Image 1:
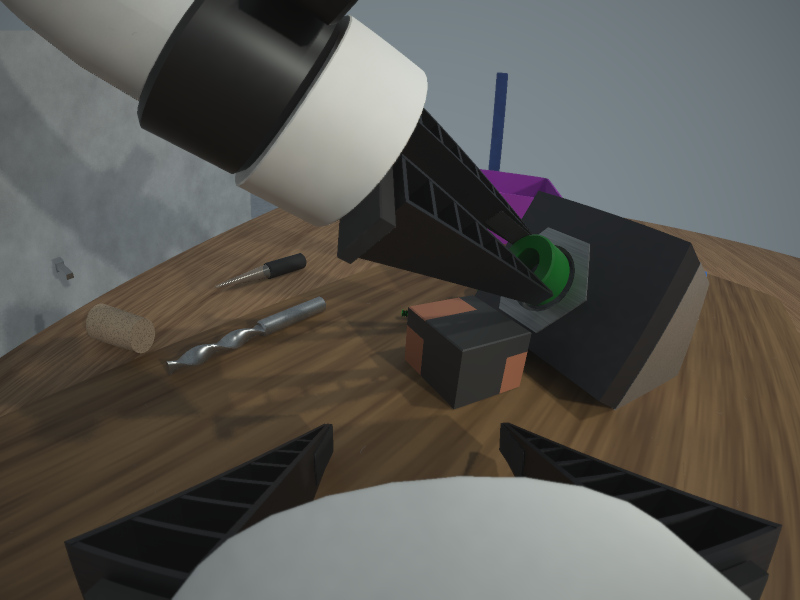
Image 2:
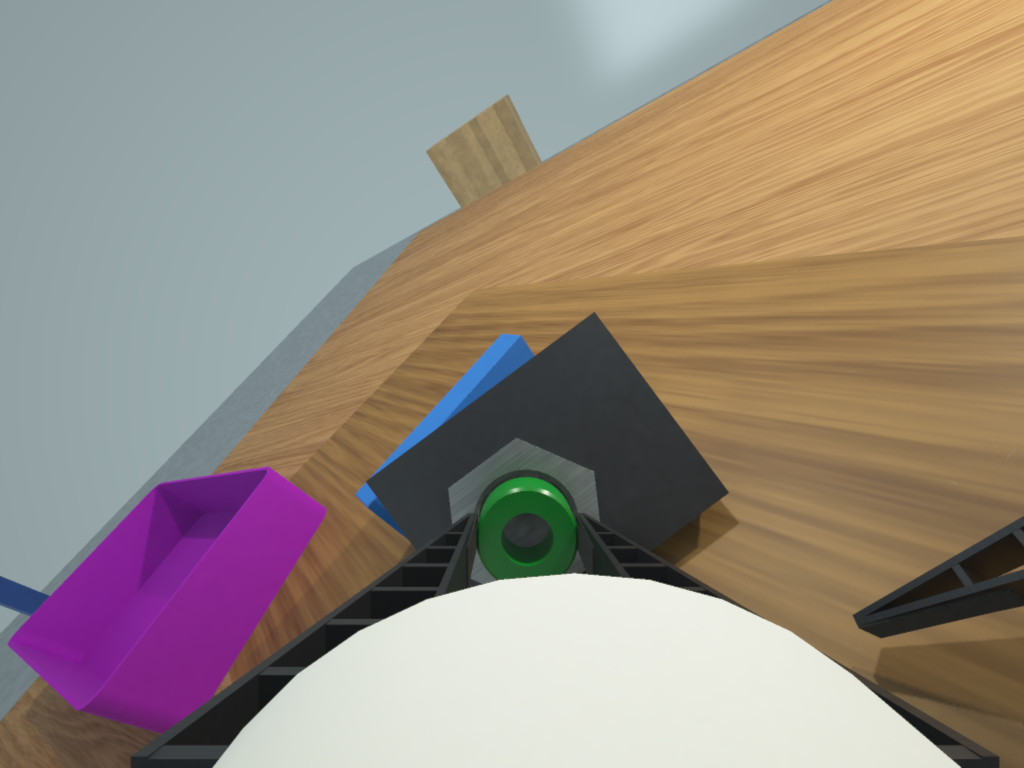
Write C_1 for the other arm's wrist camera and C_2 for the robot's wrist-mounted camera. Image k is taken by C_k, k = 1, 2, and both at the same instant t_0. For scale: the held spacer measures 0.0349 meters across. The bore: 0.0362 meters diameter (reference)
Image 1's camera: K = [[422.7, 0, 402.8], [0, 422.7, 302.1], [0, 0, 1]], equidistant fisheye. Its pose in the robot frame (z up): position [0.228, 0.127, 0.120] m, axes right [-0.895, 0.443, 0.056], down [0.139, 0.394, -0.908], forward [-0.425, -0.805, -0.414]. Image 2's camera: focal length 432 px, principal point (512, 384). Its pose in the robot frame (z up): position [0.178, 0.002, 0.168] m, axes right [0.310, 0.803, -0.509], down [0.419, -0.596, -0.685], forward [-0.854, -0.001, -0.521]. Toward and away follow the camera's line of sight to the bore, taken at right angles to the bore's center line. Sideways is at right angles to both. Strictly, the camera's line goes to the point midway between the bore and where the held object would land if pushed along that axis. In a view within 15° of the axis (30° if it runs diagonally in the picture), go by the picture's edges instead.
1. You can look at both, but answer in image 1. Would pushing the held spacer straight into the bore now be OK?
Yes. It's lined up and straight, so guide it straight in.
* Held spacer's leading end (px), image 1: (541, 276)
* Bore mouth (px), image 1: (542, 277)
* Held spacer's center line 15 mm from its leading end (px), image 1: (527, 264)
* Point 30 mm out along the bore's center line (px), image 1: (512, 253)
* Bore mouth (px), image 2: (526, 522)
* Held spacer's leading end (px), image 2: (526, 523)
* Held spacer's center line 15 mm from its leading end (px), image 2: (527, 537)
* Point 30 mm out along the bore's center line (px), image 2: (528, 553)
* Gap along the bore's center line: 1.2 mm
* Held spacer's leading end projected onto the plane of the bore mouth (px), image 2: (526, 522)
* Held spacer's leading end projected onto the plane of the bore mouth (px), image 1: (542, 277)
